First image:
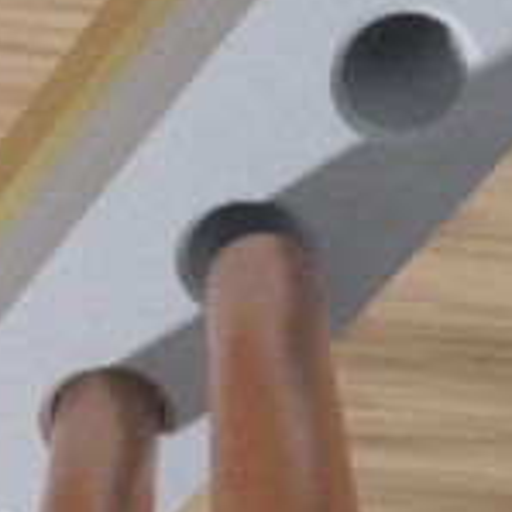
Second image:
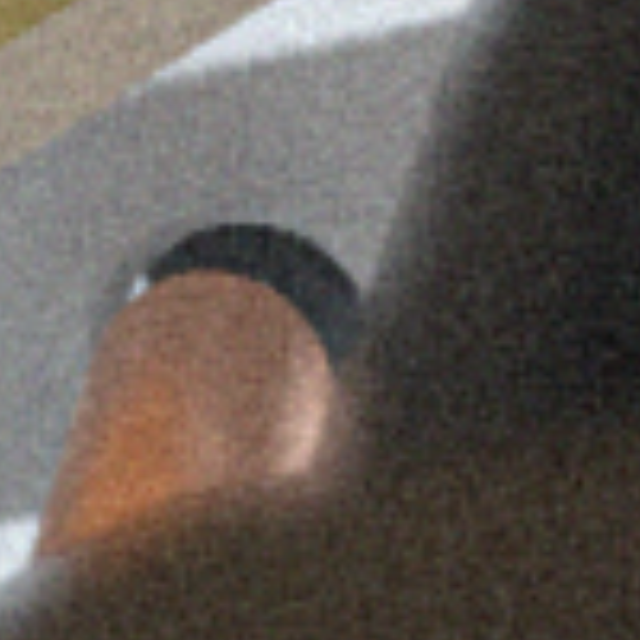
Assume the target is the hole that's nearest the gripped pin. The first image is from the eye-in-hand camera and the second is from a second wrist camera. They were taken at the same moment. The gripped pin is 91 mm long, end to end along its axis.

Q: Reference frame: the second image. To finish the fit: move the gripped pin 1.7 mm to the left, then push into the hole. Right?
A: No. That move goes the wrong way. Shift the gripped pin 1.7 mm to the right. Then slide it straight in.
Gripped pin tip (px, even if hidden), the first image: (262, 278)
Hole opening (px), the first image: (247, 259)
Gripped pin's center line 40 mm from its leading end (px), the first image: (283, 493)
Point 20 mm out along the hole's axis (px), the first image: (254, 347)
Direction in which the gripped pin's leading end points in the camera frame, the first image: [-0.08, -0.46, 0.89]
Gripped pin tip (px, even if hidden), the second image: (211, 389)
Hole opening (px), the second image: (245, 365)
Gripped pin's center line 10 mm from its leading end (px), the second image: (195, 467)
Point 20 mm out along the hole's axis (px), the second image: (217, 524)
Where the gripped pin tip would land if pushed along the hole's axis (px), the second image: (218, 354)
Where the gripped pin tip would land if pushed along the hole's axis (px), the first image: (261, 259)
